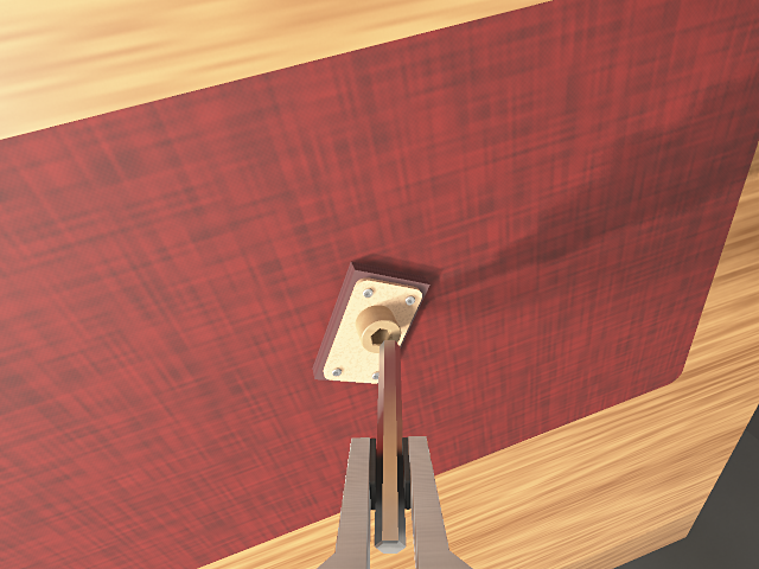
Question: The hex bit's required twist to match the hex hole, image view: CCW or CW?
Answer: CW
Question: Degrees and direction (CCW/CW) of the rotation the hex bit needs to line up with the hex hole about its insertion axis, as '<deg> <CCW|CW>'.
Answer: 22 CW
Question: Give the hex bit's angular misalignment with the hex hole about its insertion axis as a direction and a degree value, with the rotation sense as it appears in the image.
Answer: anticlockwise 22 deg
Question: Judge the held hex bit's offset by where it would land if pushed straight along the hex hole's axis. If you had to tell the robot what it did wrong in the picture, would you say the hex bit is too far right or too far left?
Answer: I'd say it's too far right.
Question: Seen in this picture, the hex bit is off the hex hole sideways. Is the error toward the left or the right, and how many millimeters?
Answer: Toward the right, 1.7 mm
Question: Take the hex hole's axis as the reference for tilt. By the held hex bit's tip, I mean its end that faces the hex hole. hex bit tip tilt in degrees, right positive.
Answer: 17
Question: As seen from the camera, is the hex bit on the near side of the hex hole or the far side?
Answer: far
